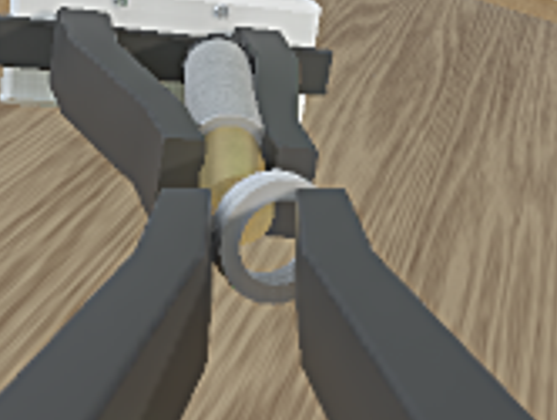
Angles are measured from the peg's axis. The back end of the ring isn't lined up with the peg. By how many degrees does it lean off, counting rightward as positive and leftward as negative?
+18°
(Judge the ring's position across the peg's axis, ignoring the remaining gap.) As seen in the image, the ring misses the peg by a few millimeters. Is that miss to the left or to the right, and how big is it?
To the right, 5.2 mm
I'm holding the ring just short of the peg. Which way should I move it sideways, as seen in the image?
Left.
